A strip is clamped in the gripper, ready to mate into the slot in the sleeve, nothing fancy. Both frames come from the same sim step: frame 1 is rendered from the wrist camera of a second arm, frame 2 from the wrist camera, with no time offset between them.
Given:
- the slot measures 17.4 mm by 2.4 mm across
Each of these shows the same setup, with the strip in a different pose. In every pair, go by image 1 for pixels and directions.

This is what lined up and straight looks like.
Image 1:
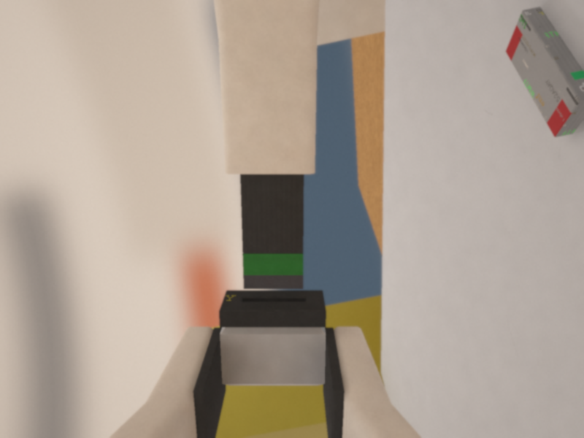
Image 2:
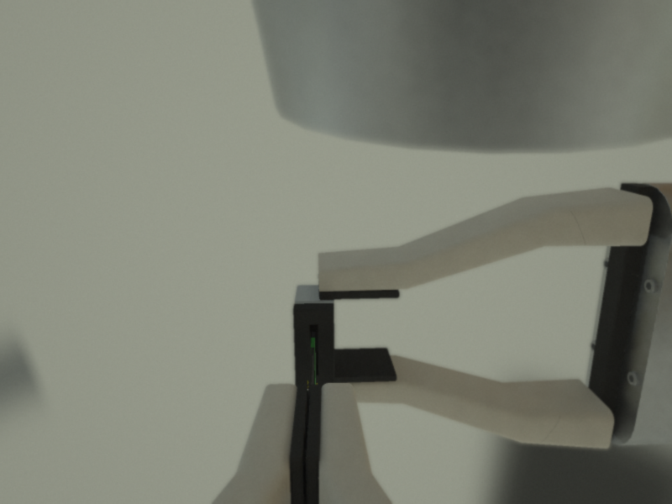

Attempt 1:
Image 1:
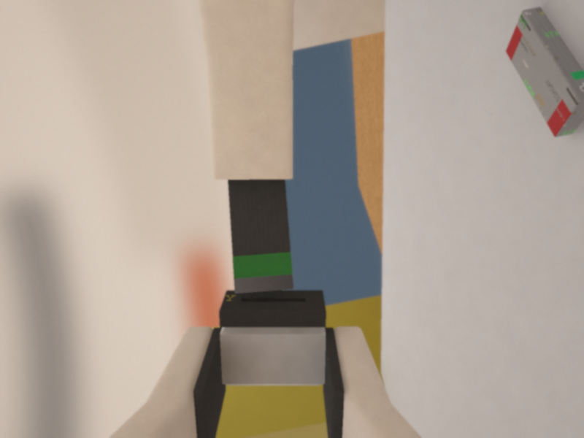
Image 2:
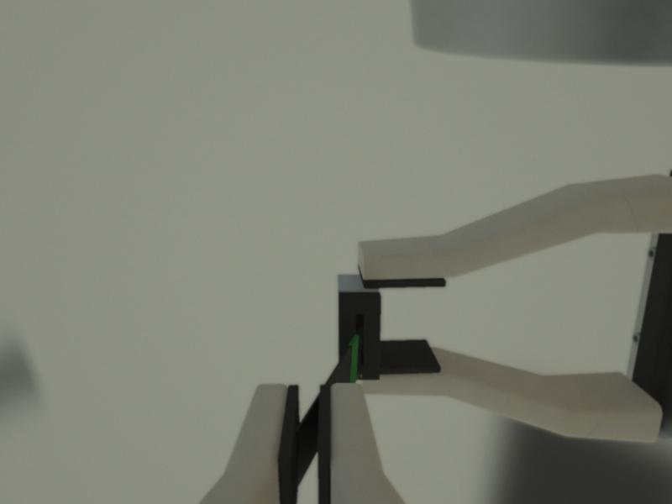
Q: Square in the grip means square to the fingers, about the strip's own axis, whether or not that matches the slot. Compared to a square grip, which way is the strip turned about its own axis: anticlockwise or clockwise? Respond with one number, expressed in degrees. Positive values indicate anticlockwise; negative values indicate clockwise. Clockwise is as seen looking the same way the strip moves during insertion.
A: -2
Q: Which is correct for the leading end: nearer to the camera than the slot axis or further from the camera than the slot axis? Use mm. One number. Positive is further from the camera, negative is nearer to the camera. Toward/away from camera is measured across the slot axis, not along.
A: +0.3
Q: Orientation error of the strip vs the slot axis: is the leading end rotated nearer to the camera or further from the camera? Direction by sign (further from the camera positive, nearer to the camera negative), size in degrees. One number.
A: -21
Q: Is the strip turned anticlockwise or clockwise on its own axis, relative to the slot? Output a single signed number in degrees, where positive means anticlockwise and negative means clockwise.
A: -3
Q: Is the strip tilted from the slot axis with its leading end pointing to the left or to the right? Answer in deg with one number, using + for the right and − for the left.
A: +3
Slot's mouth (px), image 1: [273, 299]
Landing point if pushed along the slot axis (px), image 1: [264, 299]
